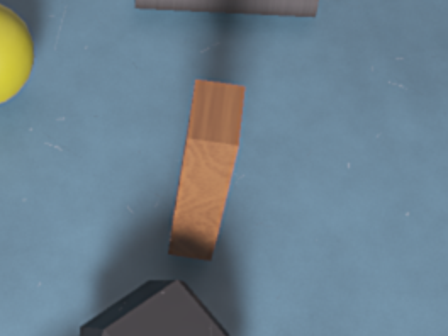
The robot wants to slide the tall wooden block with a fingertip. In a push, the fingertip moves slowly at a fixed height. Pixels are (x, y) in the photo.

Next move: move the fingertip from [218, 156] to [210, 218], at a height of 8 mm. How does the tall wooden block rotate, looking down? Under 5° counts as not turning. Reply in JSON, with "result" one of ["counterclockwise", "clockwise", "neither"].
{"result": "clockwise"}
